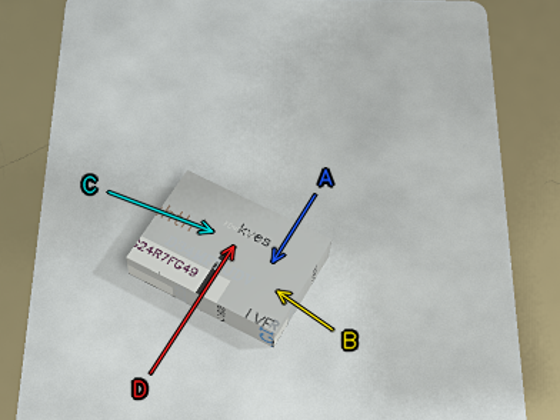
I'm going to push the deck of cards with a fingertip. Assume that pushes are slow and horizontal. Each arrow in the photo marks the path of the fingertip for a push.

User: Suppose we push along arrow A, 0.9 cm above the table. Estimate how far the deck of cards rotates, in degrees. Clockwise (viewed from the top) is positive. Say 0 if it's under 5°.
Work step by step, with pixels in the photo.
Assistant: The push goes from (315, 195) to (273, 261).
In the photo, it goes mostly down.
The center of mass is at (229, 256).
The push's line passes right of the center of mass.
Pushing down, right of the center of mass, turns it clockwise.
Answer: 26
